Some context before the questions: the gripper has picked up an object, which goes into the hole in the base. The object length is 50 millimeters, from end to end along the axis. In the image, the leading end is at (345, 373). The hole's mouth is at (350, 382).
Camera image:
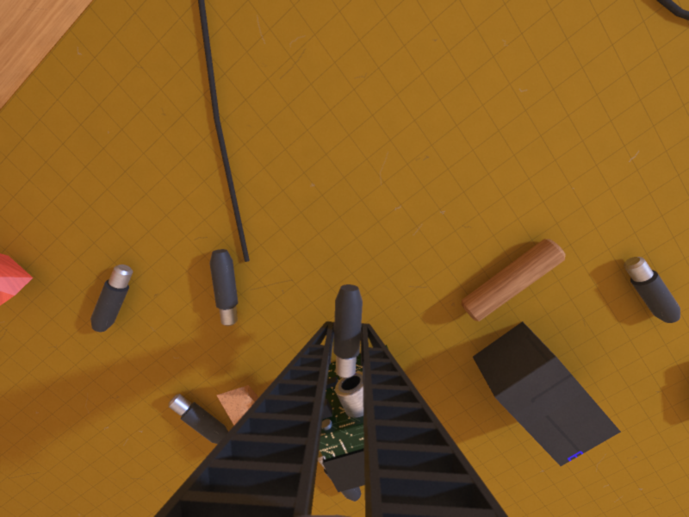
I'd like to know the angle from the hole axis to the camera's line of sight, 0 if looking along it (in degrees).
55.8°
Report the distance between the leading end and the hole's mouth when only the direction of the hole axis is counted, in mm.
6.6 mm
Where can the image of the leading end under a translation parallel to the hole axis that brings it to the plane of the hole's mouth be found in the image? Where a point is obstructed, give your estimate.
(349, 383)
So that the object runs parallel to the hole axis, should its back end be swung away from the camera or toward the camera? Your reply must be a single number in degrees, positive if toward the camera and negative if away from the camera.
-6.7
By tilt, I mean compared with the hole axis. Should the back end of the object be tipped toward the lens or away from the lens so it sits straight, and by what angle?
Away from the lens, 6.7°
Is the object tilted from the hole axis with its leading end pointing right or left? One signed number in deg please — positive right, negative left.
-23.3
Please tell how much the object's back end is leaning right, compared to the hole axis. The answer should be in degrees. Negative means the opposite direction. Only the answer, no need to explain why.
23.3
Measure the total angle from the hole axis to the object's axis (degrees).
24.2°
